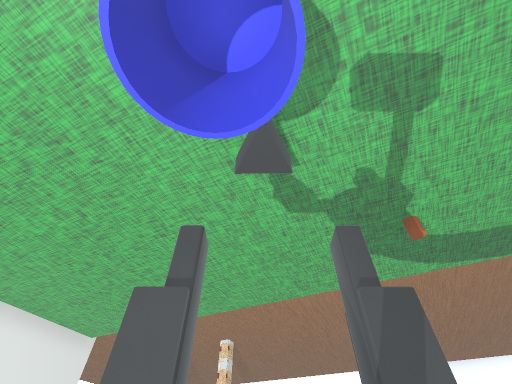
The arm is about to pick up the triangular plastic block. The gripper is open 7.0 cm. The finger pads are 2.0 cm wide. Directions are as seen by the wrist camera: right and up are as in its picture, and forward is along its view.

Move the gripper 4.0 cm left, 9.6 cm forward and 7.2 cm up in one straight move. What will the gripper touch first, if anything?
The triangular plastic block

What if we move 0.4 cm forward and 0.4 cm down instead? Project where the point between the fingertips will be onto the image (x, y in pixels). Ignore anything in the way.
(269, 239)

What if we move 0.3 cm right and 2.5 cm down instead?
(275, 279)
